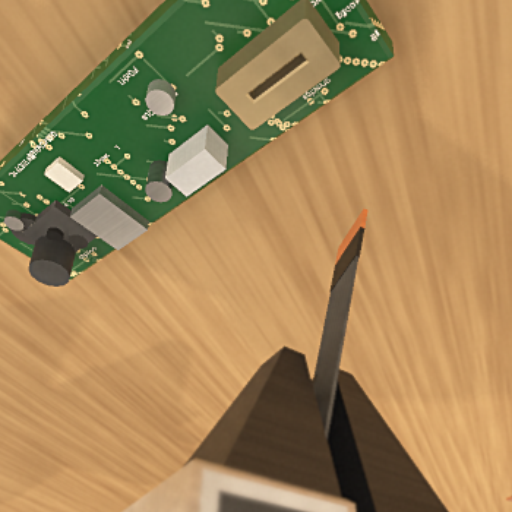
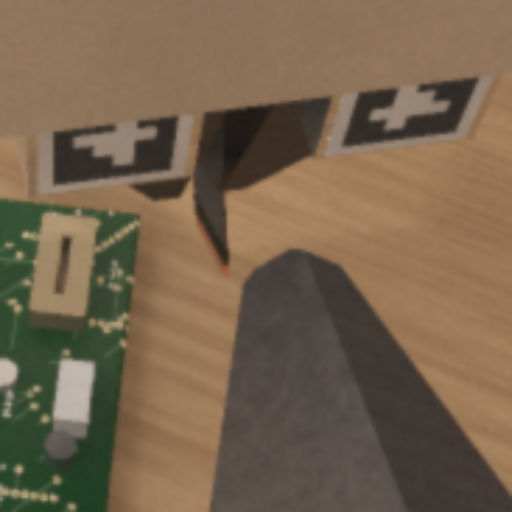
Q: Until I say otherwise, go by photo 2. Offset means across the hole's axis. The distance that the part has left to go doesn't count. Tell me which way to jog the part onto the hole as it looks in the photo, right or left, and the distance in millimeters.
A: Left, 21 millimeters
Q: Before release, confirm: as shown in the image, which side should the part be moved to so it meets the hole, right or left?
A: Left
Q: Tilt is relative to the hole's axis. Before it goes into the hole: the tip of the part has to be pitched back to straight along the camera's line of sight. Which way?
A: Toward the lens
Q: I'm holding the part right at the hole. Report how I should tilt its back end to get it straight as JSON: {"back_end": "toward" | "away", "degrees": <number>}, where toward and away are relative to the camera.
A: {"back_end": "away", "degrees": 7}
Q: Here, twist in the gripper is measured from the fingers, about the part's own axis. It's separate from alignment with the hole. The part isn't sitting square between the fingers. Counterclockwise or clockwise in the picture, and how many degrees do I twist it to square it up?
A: Clockwise, 15°
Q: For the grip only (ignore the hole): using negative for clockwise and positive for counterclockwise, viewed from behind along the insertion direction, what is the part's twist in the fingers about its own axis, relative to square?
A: 15°
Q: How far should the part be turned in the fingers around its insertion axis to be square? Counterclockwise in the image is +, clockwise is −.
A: -15°
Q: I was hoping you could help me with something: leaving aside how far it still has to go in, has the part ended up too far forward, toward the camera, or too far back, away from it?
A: forward
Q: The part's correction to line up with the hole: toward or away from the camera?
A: Away
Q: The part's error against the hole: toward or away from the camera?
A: Toward
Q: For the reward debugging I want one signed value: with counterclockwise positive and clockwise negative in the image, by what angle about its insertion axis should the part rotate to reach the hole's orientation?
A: -31°
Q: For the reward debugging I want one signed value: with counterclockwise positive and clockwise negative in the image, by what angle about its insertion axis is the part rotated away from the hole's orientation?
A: 31°
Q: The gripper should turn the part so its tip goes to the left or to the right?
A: So the tip goes to the left.
